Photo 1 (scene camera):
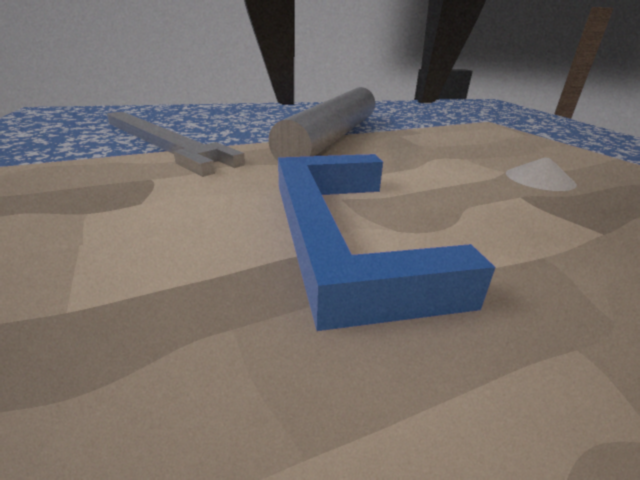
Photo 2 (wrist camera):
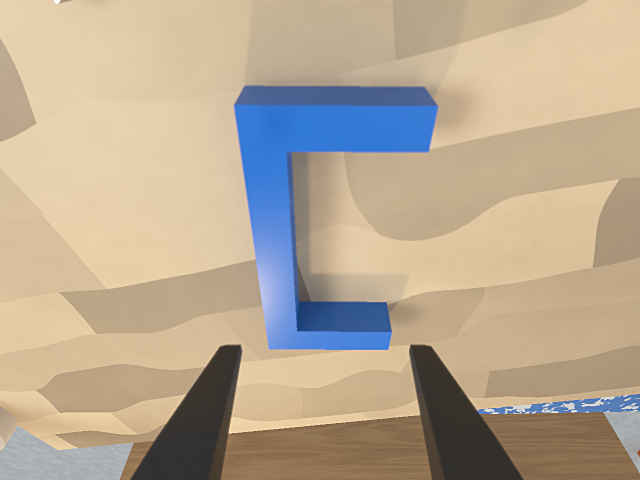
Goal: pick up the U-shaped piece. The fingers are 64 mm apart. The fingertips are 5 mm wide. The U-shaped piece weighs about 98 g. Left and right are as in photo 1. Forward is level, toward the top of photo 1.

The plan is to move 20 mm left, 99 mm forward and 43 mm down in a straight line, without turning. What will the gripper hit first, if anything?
Nothing
